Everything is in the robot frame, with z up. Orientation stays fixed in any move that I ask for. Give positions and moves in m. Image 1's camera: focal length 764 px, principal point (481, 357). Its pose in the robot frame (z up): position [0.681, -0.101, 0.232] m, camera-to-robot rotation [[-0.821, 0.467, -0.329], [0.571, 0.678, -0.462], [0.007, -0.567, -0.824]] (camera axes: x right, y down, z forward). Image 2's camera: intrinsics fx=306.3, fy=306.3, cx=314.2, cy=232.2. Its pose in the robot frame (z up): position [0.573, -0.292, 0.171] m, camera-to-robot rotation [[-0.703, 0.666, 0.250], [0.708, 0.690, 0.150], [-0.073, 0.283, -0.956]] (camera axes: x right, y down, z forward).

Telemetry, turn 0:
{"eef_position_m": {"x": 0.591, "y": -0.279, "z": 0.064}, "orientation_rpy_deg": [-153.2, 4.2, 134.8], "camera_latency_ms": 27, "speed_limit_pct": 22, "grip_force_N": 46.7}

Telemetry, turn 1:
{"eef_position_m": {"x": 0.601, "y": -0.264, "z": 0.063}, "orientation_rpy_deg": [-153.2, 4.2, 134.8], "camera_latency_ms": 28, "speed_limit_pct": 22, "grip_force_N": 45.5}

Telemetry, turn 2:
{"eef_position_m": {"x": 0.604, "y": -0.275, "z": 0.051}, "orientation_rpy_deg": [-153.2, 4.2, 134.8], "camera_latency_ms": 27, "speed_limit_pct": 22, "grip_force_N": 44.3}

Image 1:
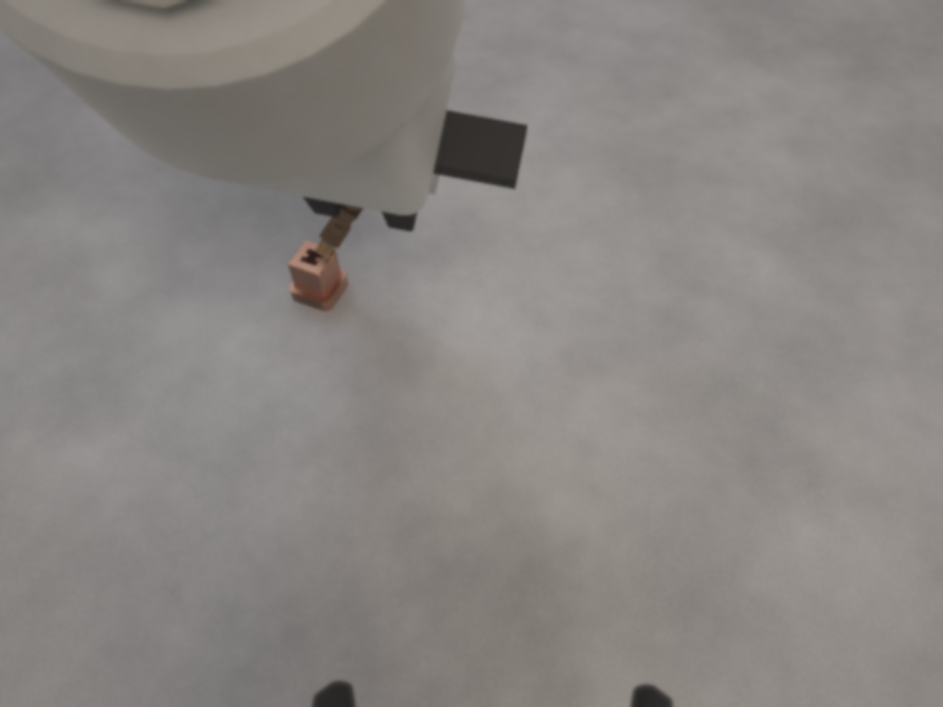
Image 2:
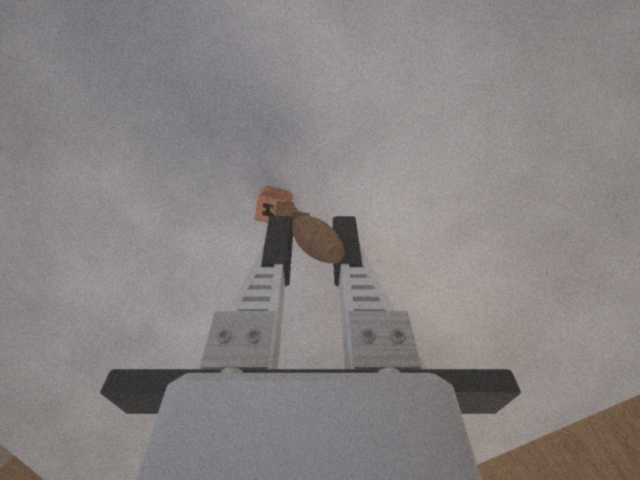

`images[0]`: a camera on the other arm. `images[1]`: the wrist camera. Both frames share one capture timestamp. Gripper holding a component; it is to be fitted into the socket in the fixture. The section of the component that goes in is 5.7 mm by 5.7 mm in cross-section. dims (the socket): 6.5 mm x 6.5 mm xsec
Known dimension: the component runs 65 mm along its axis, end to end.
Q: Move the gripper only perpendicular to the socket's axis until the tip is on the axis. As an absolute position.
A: {"x": 0.609, "y": -0.276, "z": 0.051}
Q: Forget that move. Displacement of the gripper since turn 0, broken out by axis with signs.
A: {"x": 0.013, "y": 0.004, "z": -0.013}
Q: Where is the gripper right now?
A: {"x": 0.604, "y": -0.275, "z": 0.051}
